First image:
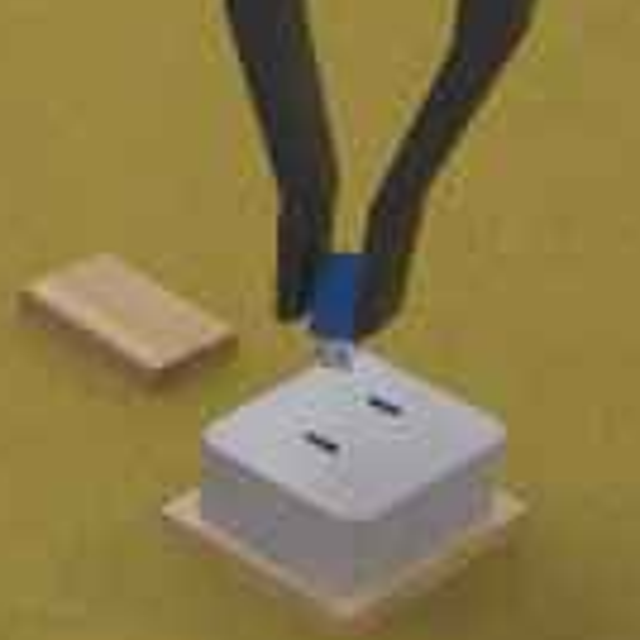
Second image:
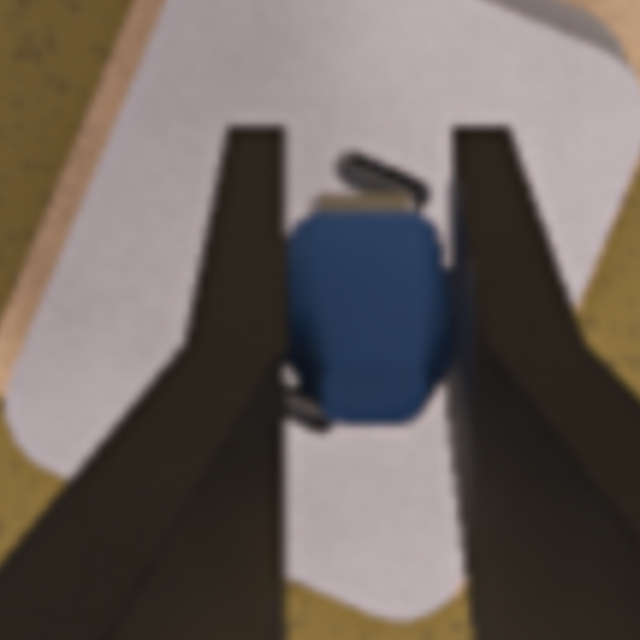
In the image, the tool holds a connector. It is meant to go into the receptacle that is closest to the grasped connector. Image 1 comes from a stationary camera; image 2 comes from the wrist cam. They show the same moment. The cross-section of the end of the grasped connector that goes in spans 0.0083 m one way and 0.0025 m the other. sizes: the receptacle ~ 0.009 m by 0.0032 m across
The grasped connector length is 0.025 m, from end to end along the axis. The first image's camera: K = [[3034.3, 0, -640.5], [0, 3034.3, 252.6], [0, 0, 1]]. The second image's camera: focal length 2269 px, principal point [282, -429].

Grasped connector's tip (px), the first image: [333, 367]
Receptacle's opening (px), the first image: [321, 443]
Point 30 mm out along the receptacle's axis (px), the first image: [336, 327]
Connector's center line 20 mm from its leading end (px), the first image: [344, 276]
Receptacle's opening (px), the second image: [382, 181]
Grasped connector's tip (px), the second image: [361, 205]
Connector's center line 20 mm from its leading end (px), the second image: [371, 354]
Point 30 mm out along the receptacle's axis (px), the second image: [373, 280]
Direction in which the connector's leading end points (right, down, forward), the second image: [0.00, -0.25, 0.97]
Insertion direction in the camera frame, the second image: [0.07, 0.02, 1.00]
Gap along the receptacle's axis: 22 mm
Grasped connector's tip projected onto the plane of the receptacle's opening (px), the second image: [369, 140]
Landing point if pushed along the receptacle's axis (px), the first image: [321, 453]

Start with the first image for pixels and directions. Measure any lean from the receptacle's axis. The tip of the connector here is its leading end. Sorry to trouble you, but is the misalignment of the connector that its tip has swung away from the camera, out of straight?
No

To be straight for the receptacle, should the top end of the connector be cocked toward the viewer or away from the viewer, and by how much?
Toward the viewer, 16°

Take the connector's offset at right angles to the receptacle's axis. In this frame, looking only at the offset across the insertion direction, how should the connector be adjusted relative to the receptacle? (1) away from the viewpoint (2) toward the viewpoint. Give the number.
1

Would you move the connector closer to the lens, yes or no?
No

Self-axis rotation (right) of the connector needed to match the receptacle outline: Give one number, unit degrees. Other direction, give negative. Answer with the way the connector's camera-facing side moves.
-22

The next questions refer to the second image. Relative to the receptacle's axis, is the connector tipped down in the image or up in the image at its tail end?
Down

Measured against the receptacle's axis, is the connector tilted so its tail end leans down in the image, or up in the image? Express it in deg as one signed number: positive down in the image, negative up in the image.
16
